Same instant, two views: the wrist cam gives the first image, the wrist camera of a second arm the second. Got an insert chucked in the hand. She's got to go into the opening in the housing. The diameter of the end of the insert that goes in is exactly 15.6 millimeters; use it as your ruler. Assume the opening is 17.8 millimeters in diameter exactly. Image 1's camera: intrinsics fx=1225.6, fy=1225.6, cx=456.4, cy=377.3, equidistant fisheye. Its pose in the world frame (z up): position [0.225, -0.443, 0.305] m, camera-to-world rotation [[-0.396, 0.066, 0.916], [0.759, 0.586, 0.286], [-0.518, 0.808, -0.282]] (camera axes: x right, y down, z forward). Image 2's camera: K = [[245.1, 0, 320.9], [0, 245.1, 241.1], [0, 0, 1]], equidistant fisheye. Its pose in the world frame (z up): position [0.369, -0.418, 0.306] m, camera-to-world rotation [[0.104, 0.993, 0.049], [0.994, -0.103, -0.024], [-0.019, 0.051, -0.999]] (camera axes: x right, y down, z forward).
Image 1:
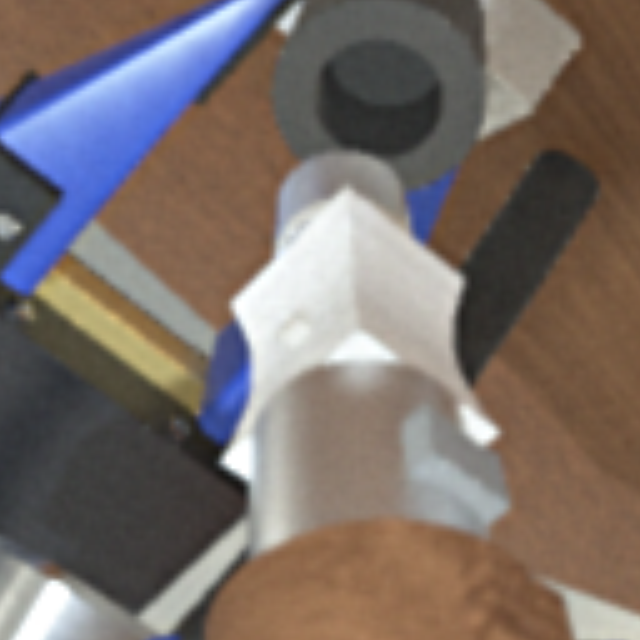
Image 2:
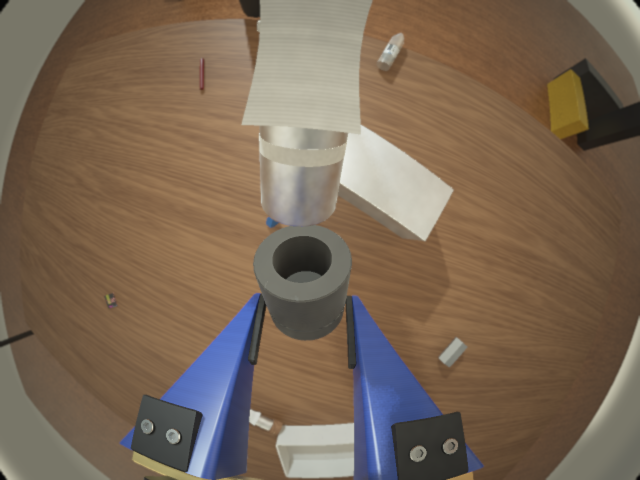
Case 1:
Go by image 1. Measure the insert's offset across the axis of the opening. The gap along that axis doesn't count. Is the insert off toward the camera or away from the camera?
away from the camera
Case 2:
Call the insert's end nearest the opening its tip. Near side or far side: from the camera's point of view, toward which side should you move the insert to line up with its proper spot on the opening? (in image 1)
Near side
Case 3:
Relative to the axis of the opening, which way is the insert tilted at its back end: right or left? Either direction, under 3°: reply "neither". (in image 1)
Right
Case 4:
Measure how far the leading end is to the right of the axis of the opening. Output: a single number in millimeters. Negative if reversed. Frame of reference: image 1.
-1.9
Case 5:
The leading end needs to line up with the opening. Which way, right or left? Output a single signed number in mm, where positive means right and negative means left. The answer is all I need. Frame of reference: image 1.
1.9
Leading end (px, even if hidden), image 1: (341, 207)
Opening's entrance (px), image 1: (378, 99)
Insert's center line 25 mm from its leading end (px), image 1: (350, 320)
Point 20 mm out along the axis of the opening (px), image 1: (366, 161)
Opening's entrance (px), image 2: (302, 257)
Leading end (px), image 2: (298, 204)
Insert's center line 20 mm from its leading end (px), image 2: (305, 109)
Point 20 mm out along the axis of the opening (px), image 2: (297, 204)
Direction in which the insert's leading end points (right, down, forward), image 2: [-0.11, 0.73, 0.68]
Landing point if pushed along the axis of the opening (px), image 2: (304, 271)
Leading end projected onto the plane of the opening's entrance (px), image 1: (358, 127)
